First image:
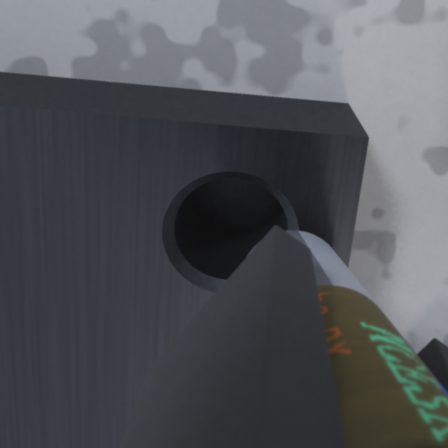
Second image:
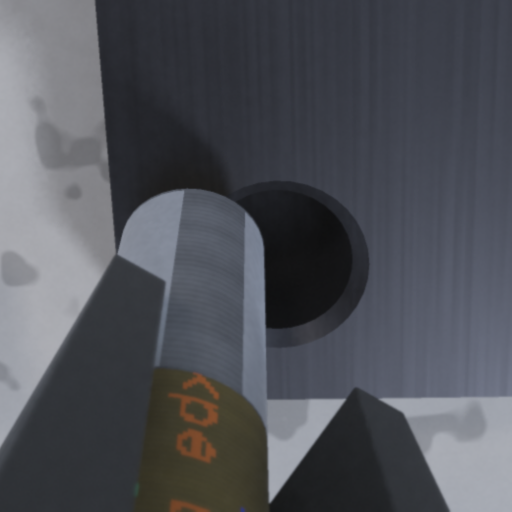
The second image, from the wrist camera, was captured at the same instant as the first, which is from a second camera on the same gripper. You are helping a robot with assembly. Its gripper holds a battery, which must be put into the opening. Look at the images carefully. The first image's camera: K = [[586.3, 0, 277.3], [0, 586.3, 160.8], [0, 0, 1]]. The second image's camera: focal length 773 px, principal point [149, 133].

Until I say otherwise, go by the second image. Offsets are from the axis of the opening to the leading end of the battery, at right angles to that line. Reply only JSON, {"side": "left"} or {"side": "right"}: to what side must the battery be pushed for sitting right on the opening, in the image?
{"side": "right"}
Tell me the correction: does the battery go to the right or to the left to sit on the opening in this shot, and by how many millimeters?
To the right, 9 millimeters
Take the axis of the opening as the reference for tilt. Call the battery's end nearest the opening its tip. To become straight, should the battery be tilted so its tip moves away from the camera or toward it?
It should be tilted so its tip moves away from the camera.
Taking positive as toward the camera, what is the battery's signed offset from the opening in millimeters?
+4 mm
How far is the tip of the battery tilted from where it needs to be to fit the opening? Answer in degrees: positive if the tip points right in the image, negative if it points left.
+3°
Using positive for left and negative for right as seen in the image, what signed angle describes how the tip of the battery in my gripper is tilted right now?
-3°
